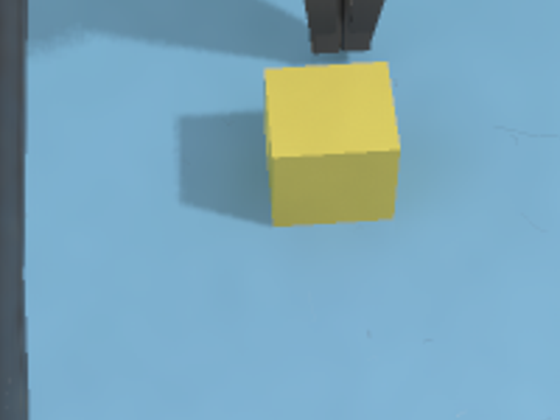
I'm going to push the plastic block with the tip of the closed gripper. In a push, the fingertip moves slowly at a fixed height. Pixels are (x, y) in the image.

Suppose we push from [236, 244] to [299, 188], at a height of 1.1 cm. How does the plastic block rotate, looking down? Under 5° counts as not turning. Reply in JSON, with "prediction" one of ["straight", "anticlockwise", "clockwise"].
{"prediction": "straight"}
